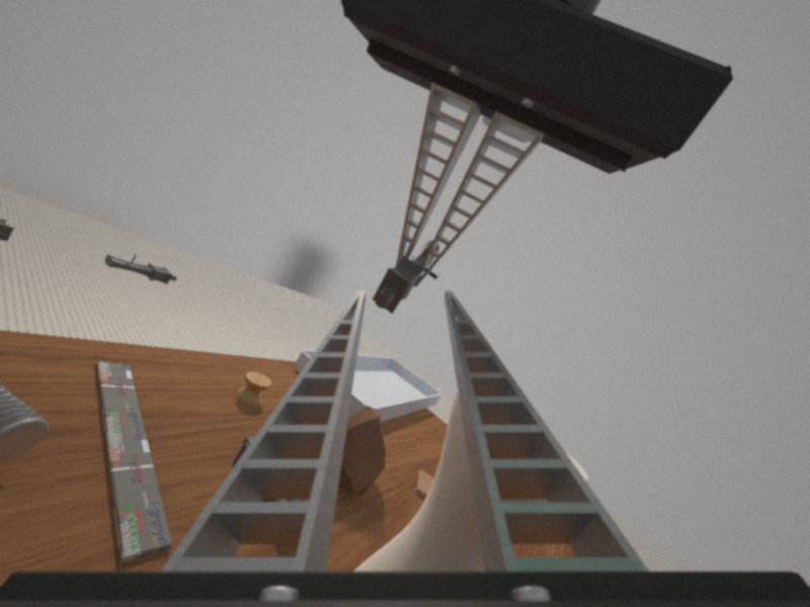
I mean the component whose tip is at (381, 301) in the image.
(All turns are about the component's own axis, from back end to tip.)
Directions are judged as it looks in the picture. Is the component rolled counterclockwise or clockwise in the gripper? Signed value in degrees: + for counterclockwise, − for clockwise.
-6.8
